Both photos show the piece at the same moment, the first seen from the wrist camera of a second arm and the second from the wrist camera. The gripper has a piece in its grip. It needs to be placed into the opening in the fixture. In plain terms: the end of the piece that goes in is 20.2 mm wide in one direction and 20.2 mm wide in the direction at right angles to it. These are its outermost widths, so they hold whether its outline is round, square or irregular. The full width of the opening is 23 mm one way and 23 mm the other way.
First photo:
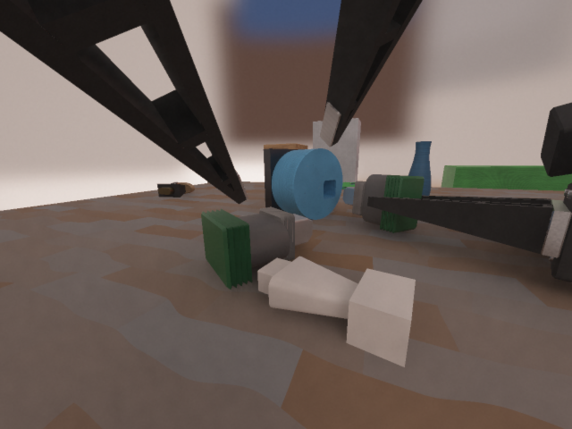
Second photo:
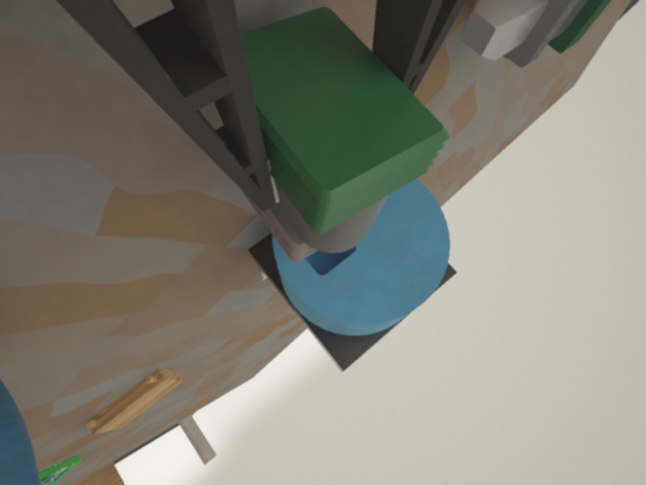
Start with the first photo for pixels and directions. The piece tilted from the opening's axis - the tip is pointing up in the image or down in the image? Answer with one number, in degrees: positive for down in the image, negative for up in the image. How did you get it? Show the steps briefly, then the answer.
Tip at x=346, y=194
20 mm back along its center line: x=359, y=196
If it were straight, that would be at x=361, y=196
The difference has a component of 0.3 px down in the image
At about 0.88 px/mm, that's 0.3 / 0.88 = 0.3 mm
Its rear end leans asin(0.3 / 20) = 1° that way, so its tip points up in the image
Answer: -1
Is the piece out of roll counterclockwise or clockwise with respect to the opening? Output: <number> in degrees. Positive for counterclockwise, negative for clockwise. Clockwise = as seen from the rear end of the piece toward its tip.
-4
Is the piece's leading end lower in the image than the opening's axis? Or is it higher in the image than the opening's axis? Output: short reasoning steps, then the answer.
Tip at x=346, y=194, opening at x=329, y=189
Gap along the axis ≈ 18.8 mm
Pushed straight in, it lands at x=334, y=193
Its miss has a component of 2.9 px down in the image
Scale that way ≈ 0.79 px/mm
Offset = 2.9 / 0.79 = 3.7 mm
Answer: lower
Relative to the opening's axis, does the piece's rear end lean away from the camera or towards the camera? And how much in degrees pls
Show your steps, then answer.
Tip at x=346, y=194
20 mm back along its center line: x=359, y=196
If it were straight, that would be at x=361, y=196
The difference has a component of 1.3 px towards the camera
At about 0.49 px/mm, that's 1.3 / 0.49 = 2.7 mm
Its rear end leans asin(2.7 / 20) = 8° that way, so its tip points away from the camera
Answer: towards, 8 degrees
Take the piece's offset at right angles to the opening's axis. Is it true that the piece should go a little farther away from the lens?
No
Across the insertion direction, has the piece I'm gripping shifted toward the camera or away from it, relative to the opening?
It has shifted away from the camera.
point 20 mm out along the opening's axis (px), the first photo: x=342, y=191
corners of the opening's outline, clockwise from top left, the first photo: x=323, y=180, x=336, y=179, x=335, y=197, x=323, y=199
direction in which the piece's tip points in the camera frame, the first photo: [-0.51, -0.19, 0.84]
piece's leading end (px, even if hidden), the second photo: x=300, y=233
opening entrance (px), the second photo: x=324, y=244
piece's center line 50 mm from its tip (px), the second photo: x=313, y=160
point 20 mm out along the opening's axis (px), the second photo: x=326, y=228
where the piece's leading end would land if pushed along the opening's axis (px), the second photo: x=301, y=248
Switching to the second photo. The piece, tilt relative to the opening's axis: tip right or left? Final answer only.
left
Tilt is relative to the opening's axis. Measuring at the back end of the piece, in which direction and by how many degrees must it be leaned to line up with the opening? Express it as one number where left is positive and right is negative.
+6°
